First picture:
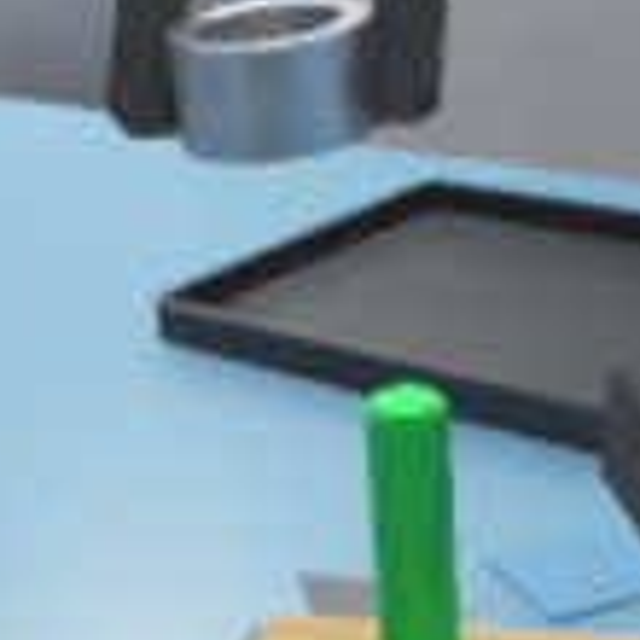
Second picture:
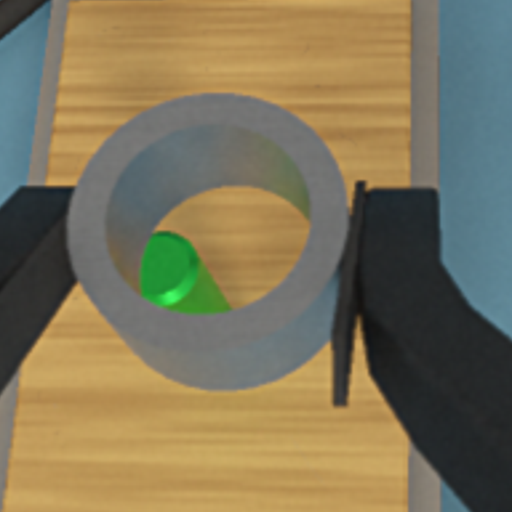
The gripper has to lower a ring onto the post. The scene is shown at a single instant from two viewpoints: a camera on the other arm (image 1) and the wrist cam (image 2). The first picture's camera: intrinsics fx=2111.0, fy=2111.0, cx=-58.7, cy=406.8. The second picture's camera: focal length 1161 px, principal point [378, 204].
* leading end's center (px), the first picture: [280, 133]
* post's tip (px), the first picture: [405, 400]
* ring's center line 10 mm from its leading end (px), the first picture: [270, 51]
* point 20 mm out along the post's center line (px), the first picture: [395, 237]
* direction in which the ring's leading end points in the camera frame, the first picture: [0.17, 0.91, 0.38]
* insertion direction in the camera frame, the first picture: [0.14, 0.92, 0.37]
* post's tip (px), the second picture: [157, 265]
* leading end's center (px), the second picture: [231, 269]
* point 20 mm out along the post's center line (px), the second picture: [113, 205]
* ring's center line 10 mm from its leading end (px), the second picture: [214, 231]
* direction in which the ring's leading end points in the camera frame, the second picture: [0.03, 0.39, 0.92]
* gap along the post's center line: 29.5 mm
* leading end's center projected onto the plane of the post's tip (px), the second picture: [274, 347]
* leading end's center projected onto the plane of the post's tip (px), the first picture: [298, 365]
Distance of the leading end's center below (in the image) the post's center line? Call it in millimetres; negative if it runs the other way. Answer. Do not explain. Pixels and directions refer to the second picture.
10.6
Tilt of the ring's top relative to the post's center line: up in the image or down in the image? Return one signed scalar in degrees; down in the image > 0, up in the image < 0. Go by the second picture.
-1.5
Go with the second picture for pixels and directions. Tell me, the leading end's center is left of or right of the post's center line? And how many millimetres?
right, 14.7 mm
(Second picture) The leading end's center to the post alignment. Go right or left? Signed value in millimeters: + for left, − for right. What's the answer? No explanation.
14.7
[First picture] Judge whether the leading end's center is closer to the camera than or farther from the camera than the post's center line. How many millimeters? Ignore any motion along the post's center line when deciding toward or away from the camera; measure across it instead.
farther, 13.4 mm
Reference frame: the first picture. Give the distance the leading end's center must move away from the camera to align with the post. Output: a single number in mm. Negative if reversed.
-13.4
